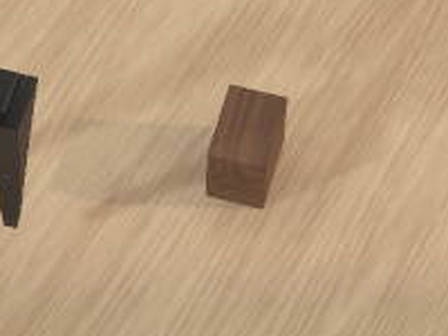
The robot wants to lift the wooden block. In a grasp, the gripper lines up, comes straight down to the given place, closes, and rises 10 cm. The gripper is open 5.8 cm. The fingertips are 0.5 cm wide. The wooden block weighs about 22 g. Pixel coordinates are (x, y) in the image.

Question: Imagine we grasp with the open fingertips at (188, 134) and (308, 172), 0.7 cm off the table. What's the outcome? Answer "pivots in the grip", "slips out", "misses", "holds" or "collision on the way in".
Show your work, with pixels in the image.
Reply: Way in: clear.
The fingers overlap it by 2.9 cm from their tips.
Width at the pads: 2.6 cm
Once gripped, the pads press on it about 5° from head-on.
Weight: about 22 g
Center of mass: (246, 147), 0.4 cm horizontally from the middle of where it's gripped
The pads can hold that.
Answer: holds
